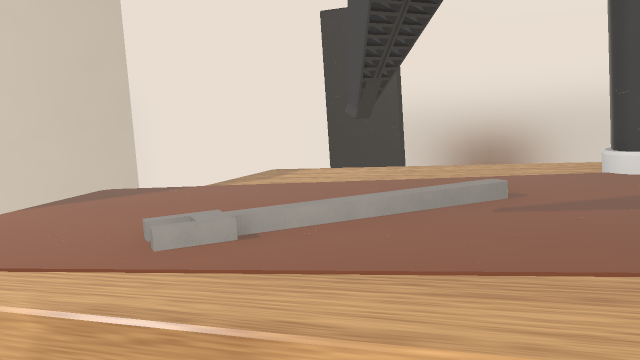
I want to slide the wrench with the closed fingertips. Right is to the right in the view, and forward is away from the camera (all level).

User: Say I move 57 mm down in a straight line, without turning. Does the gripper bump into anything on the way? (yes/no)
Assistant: no
